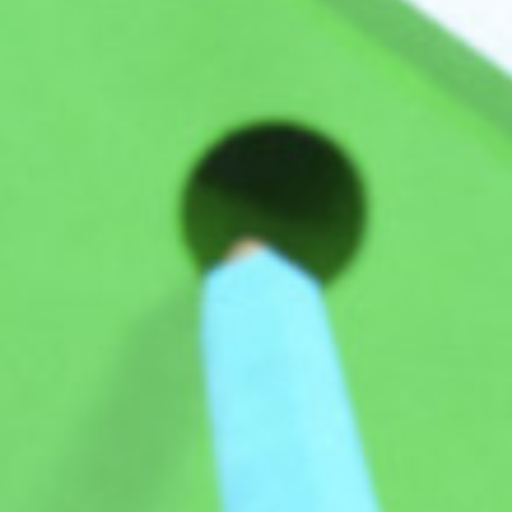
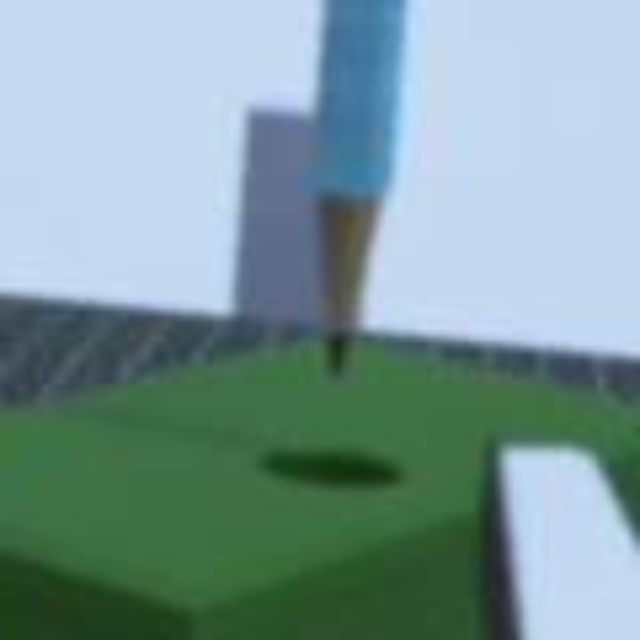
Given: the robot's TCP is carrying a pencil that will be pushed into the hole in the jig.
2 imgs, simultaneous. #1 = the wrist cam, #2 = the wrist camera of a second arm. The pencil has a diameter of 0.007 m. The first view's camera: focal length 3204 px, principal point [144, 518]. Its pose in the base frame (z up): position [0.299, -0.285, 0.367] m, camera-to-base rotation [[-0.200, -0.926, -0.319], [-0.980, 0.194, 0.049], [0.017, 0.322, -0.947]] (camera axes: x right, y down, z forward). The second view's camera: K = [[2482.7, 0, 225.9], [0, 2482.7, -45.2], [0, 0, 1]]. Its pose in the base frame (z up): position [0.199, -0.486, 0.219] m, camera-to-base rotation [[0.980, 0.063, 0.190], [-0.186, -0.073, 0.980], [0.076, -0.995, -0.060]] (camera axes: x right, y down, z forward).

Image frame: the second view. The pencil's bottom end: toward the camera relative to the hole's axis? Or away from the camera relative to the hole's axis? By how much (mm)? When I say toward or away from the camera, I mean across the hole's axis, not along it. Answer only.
away, 2 mm
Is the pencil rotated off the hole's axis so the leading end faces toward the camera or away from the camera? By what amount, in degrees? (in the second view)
0 deg
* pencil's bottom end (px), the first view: [245, 243]
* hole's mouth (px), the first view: [274, 214]
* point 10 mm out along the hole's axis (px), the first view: [283, 252]
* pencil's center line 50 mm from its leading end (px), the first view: [294, 495]
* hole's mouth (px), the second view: [331, 465]
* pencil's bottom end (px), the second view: [335, 376]
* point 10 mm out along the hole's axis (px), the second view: [340, 348]
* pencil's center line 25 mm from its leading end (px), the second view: [358, 84]
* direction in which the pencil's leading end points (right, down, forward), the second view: [-0.08, 1.00, 0.06]
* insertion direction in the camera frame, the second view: [-0.08, 1.00, 0.06]
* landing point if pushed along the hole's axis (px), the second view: [328, 459]
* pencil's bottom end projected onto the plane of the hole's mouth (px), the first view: [240, 217]
